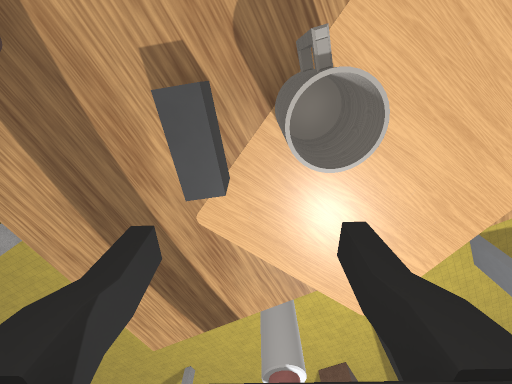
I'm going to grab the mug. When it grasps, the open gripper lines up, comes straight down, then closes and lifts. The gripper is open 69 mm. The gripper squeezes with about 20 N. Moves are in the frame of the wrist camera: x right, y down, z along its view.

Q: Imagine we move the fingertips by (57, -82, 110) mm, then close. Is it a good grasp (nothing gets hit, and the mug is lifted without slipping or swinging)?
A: No.
